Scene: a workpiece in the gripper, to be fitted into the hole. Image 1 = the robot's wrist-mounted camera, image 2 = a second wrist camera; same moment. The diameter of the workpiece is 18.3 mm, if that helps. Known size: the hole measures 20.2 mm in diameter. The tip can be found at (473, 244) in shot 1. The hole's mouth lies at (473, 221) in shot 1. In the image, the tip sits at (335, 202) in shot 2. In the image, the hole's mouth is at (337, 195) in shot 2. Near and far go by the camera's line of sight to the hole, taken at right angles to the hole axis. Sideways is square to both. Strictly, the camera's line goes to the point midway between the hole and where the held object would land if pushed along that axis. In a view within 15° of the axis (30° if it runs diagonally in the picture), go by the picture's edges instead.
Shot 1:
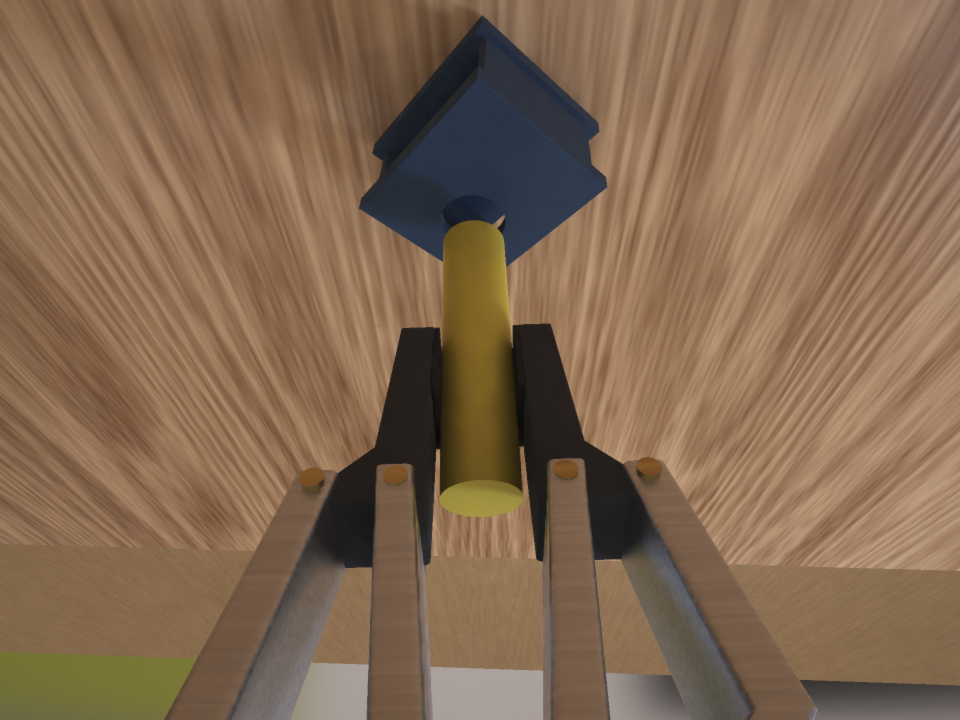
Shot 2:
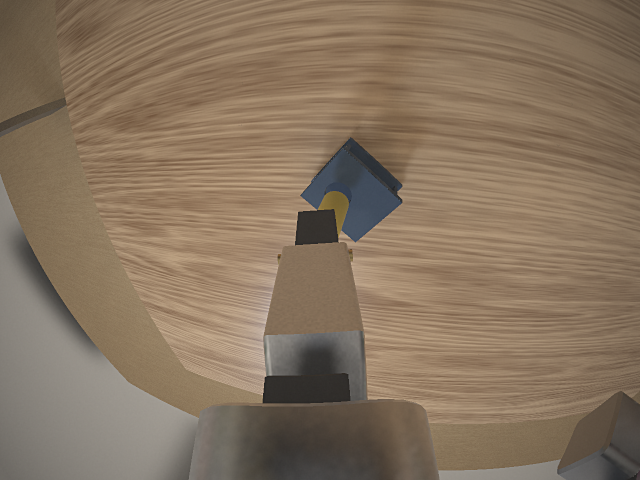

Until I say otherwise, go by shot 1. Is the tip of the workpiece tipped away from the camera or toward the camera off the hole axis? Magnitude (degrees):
0°

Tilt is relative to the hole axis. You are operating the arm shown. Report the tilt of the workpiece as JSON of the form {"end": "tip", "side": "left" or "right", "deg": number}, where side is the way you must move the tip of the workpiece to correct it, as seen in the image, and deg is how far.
{"end": "tip", "side": "right", "deg": 4}

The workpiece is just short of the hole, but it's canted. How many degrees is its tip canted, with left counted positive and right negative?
+4°

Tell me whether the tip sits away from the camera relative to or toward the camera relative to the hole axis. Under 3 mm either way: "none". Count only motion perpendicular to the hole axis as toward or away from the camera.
none
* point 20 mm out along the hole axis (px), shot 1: (470, 266)
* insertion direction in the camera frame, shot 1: [0.04, -0.79, 0.61]
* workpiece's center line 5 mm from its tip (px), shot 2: (334, 206)
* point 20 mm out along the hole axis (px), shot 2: (332, 207)
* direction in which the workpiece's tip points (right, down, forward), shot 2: [0.24, -0.59, 0.77]
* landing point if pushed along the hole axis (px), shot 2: (338, 196)
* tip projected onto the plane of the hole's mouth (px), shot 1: (475, 220)

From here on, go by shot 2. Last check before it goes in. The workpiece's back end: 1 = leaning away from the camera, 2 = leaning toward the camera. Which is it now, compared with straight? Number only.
1

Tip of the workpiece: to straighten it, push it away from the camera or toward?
Away
